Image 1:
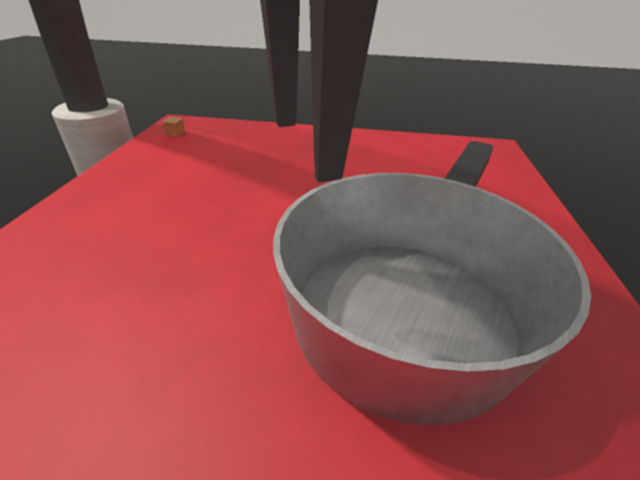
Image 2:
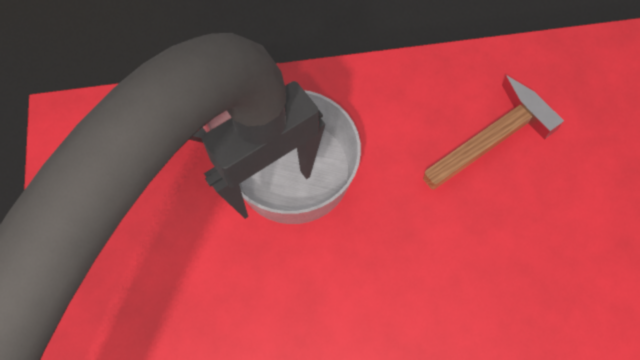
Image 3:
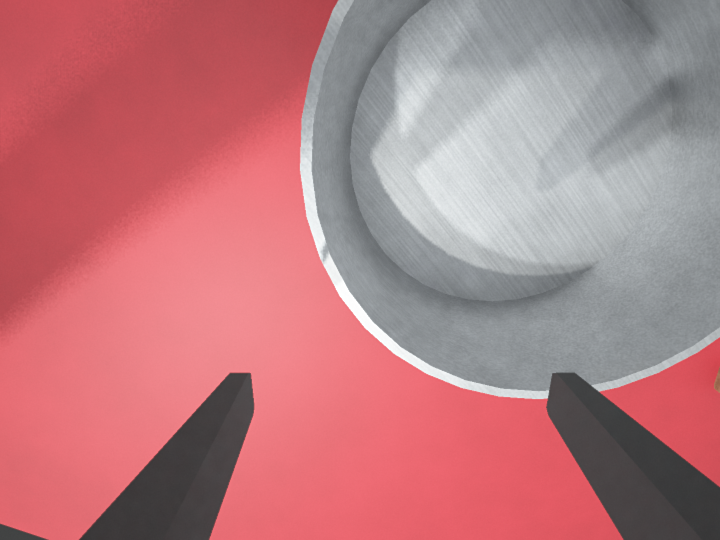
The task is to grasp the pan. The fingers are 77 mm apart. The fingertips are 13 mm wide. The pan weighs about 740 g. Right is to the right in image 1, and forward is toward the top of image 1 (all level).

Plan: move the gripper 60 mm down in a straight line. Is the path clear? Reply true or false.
true
